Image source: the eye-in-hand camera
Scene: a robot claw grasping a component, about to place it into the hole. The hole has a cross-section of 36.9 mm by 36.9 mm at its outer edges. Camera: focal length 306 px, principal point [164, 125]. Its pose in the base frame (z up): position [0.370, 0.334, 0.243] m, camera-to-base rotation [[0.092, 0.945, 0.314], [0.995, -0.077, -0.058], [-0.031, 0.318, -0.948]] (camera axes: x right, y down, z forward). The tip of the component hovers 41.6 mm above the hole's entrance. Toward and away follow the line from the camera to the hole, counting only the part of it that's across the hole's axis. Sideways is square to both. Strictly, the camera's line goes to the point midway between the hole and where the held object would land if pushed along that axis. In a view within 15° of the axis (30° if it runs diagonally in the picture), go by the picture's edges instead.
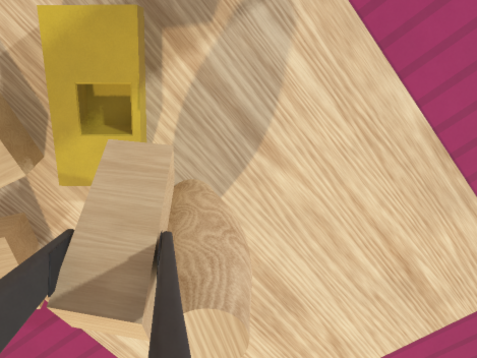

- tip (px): [143, 162]
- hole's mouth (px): [104, 110]
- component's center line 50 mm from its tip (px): [122, 245]
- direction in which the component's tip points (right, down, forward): [0.16, -0.73, 0.67]
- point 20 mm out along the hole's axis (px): [98, 118]
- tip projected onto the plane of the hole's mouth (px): [149, 137]
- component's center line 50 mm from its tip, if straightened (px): [132, 211]
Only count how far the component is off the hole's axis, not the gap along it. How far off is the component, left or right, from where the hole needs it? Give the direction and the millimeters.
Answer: 36.3 mm right
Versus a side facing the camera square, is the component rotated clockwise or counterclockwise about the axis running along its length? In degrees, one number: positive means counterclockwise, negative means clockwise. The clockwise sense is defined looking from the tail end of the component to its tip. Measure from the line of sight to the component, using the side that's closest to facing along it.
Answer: 13.6
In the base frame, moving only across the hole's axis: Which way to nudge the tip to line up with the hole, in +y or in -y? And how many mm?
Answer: -y, 28.7 mm
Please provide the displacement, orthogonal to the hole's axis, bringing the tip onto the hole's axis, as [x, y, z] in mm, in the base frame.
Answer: [-22.7, -28.7, 0.0]
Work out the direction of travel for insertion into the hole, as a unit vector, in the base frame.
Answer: [0.00, 0.00, -1.00]
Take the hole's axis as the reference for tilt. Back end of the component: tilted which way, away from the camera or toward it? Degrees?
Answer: Away from the camera, 29.2°
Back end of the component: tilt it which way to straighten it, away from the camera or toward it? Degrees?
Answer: Toward the camera, 29.2°
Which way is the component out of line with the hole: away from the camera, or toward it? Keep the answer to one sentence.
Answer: It is out of line away from the camera.
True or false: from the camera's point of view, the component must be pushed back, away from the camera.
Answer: False
